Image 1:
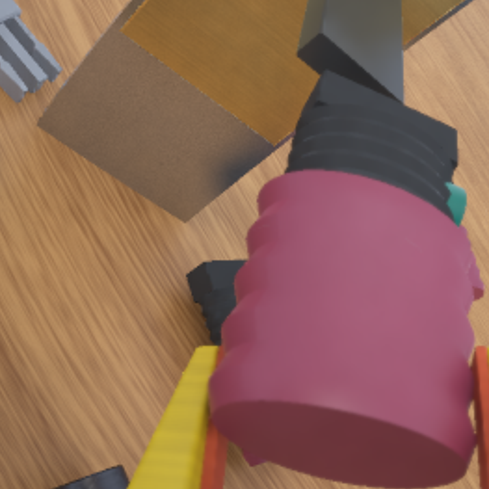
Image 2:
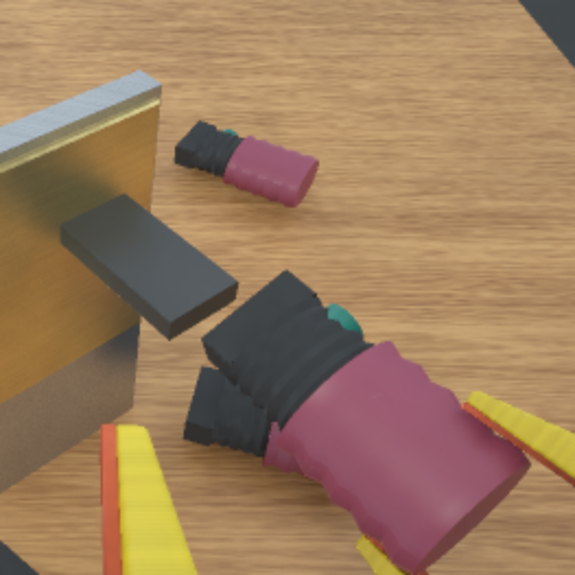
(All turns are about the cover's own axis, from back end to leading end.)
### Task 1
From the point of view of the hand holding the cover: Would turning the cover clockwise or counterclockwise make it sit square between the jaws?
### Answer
Counterclockwise

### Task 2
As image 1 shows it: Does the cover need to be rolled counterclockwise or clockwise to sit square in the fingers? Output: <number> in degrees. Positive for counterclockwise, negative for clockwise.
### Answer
+26

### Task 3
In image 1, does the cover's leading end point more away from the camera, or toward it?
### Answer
Away

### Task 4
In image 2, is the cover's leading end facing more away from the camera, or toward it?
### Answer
Away
